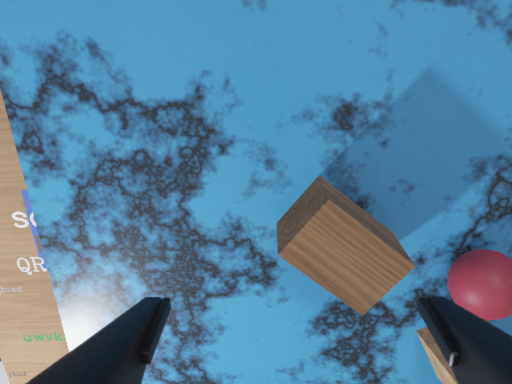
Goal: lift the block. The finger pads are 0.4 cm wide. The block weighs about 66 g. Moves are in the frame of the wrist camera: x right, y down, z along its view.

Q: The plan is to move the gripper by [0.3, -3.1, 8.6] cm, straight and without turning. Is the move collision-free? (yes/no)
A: yes
